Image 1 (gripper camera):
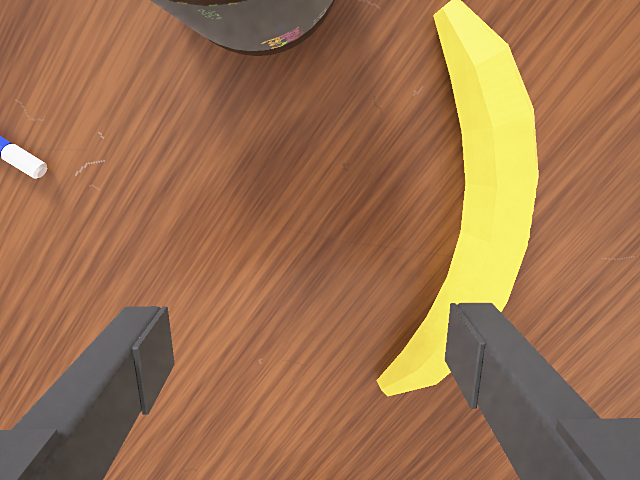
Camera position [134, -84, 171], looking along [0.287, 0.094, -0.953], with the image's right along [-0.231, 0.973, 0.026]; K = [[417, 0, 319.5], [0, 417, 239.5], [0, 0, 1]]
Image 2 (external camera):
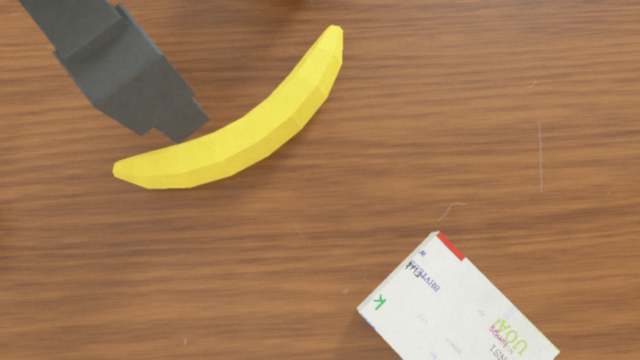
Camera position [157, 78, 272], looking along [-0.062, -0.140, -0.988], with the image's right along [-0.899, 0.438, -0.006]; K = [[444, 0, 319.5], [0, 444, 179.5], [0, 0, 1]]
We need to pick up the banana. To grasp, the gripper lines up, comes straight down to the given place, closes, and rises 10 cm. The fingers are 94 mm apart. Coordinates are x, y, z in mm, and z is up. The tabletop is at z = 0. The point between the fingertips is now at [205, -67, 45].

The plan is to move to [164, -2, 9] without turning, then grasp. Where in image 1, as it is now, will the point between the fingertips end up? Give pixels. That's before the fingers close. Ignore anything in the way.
[487, 231]

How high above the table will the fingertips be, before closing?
9 mm

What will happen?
It's held firmly, and lifts cleanly.

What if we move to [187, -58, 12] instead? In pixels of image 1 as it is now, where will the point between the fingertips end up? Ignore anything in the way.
[341, 256]
